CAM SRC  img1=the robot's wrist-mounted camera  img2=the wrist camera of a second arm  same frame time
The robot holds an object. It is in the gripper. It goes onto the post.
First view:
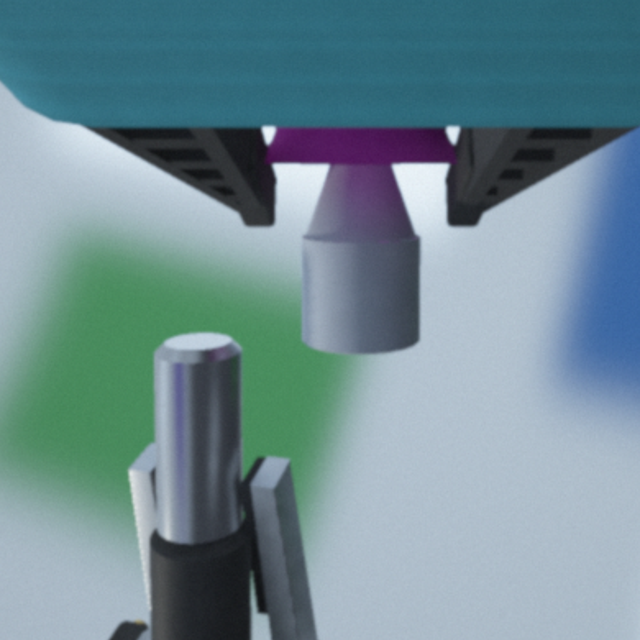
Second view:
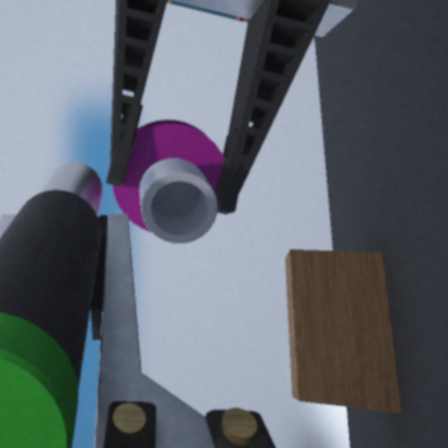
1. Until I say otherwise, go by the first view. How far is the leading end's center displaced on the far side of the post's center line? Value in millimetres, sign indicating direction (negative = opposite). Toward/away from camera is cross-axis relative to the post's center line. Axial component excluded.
-5
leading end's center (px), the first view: (361,339)
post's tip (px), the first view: (198,341)
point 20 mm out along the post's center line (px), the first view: (197,241)
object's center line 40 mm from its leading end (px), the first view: (360,135)
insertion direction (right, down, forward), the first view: [0.00, 1.00, 0.06]
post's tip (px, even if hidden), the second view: (75,187)
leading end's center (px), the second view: (179,208)
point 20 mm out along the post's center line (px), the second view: (81,173)
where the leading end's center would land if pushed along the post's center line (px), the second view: (179,209)
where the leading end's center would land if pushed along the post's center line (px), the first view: (361,343)
